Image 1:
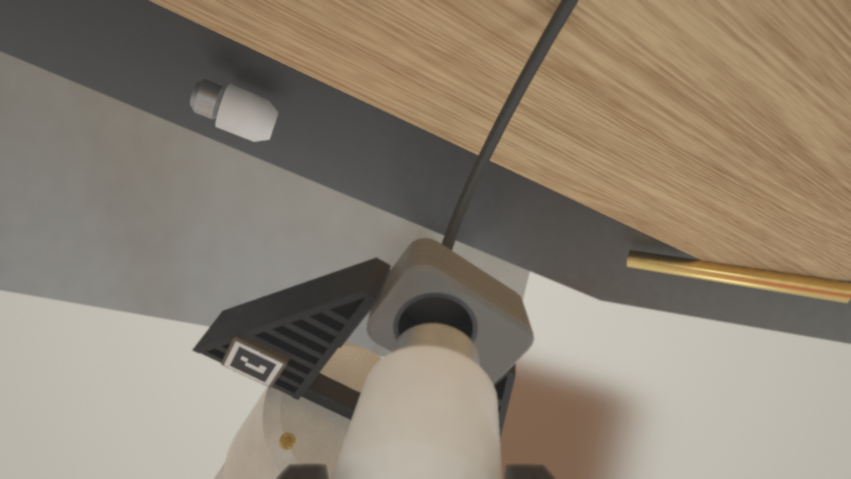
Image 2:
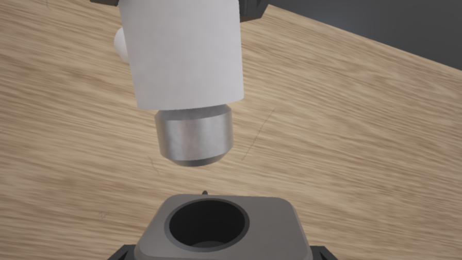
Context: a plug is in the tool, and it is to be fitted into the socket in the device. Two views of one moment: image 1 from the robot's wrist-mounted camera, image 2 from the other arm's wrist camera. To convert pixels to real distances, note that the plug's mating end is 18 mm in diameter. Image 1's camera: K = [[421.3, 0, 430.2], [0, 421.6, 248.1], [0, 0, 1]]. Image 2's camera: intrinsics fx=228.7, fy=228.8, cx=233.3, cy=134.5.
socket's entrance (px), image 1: (435, 328)
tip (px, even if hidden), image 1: (436, 352)
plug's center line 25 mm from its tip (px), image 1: (422, 452)
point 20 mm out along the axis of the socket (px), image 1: (434, 387)
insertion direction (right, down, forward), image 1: [0.02, -0.43, 0.90]
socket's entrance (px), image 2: (207, 220)
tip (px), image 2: (199, 156)
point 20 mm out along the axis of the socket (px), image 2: (206, 143)
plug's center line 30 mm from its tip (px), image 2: (183, 25)
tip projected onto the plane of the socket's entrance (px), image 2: (200, 209)
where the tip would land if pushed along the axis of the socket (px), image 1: (436, 311)
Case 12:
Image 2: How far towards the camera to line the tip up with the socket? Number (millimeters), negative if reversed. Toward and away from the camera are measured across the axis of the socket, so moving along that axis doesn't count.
+5
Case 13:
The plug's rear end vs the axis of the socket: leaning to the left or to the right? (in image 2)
left
